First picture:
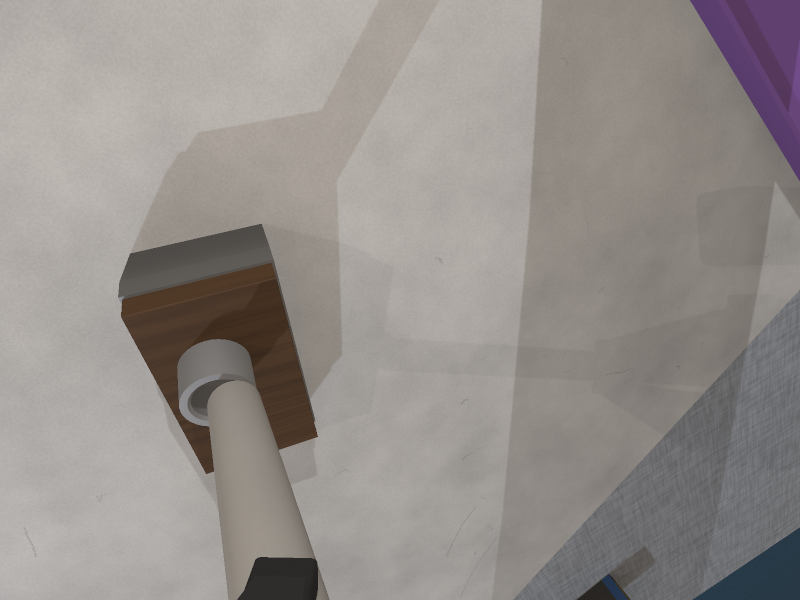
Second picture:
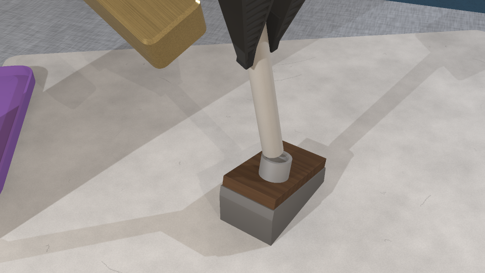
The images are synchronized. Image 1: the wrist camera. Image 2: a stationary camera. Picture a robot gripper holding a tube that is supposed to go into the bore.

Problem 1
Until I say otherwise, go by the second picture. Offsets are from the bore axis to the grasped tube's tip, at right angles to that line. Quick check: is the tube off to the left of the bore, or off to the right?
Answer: It's off to the left.
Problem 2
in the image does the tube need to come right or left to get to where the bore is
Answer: right
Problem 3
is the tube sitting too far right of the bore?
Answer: no
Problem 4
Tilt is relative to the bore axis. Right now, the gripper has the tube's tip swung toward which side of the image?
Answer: Right
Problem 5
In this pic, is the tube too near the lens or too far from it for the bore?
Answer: Too far
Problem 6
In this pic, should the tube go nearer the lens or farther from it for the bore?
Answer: Nearer
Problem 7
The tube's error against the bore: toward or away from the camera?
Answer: Away
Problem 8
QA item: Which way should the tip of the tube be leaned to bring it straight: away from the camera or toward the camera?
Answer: The tip should be leaned 17° toward the camera.
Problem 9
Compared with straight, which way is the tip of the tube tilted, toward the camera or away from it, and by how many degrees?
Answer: Away from the camera, 17°
